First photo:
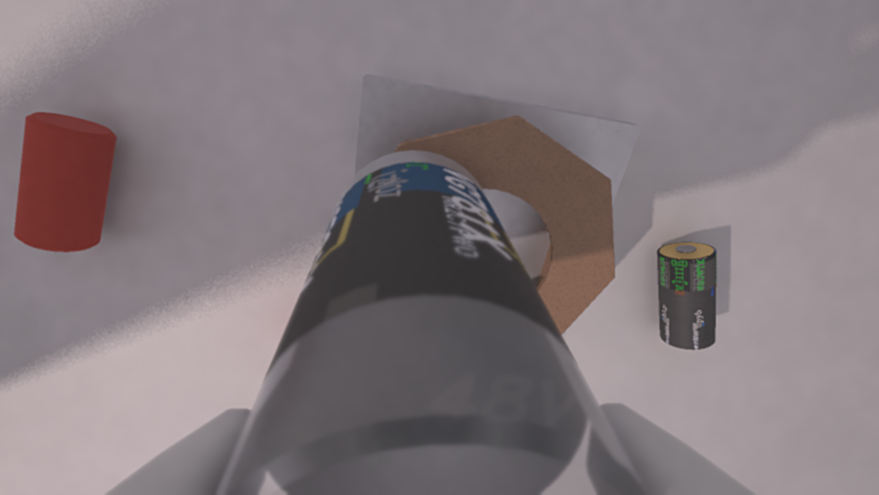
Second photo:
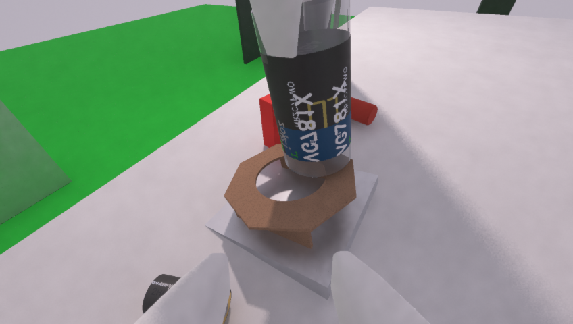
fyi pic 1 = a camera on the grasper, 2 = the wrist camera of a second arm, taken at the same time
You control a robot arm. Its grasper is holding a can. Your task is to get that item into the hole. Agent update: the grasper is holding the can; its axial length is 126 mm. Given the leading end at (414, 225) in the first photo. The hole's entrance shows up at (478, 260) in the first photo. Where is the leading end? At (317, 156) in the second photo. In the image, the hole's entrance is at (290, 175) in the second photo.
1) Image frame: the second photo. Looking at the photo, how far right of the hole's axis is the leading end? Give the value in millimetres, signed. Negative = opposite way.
27.4

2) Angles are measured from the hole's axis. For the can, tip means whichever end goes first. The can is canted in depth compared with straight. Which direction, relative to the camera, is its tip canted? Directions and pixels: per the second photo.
Away from the camera

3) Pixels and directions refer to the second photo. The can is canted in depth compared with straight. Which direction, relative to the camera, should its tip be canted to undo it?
Toward the camera

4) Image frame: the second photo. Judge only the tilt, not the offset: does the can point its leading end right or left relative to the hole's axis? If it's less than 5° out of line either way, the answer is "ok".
ok

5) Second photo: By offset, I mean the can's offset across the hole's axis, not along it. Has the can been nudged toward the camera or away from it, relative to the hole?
Away from it
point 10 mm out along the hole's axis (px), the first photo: (481, 271)
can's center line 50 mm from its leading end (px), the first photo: (417, 291)
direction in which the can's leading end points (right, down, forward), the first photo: [-0.07, -0.43, 0.90]
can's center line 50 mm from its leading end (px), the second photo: (311, 108)
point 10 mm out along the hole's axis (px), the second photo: (288, 166)
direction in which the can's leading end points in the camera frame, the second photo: [0.17, 0.77, 0.62]
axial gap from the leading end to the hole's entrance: 3.7 mm
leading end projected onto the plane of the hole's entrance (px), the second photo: (317, 159)
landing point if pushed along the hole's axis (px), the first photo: (414, 222)

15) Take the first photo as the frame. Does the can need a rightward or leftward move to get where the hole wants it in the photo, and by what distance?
Rightward, 25.0 mm

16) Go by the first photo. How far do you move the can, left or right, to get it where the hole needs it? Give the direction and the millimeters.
25.0 mm right
